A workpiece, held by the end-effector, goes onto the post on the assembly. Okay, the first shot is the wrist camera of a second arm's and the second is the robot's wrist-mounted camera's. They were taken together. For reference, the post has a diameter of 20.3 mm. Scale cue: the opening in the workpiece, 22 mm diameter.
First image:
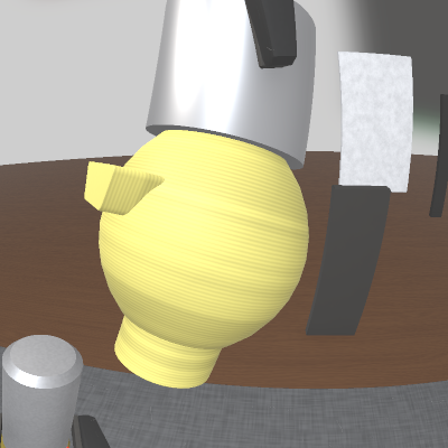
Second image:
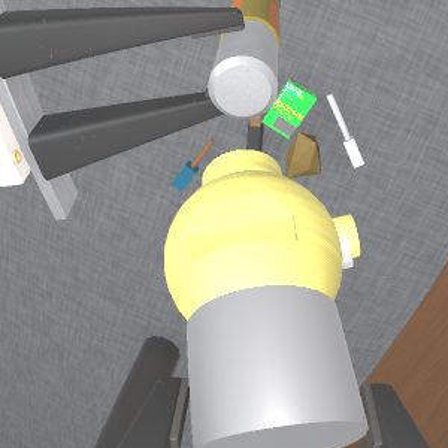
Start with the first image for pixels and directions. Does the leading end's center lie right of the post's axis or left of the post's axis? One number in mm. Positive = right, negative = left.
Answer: +29.2
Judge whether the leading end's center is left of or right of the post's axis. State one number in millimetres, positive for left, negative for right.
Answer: -29.2
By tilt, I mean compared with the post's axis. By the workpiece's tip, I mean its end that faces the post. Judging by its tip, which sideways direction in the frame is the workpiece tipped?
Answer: Left
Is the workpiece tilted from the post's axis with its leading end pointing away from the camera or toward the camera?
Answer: toward
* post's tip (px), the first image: (43, 354)
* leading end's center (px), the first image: (162, 359)
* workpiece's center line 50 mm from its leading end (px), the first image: (223, 153)
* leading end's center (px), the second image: (242, 179)
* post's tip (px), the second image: (242, 91)
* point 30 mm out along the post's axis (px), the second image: (233, 149)
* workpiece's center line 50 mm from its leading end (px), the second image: (262, 320)
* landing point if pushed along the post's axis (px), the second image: (242, 174)
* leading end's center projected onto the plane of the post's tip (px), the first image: (160, 366)
